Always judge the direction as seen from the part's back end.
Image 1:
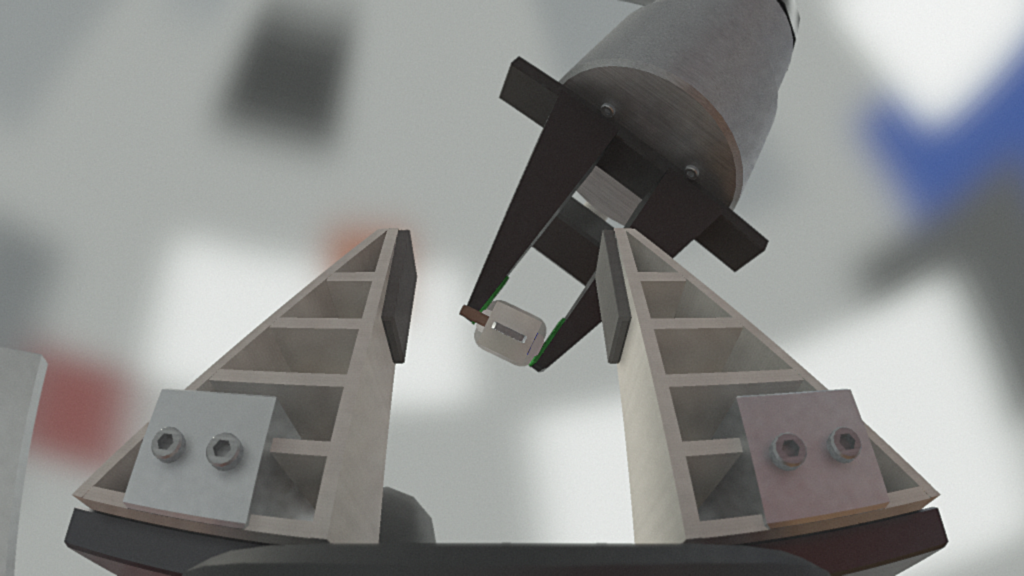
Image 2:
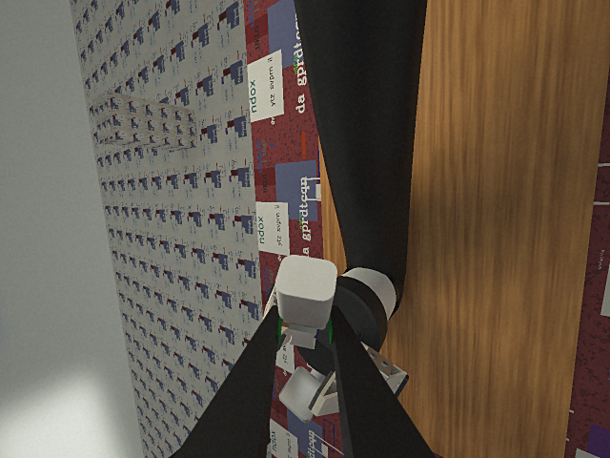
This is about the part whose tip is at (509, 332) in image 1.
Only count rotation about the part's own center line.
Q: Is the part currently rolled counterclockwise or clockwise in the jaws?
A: clockwise
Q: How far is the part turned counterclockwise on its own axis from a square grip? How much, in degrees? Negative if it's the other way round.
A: -11
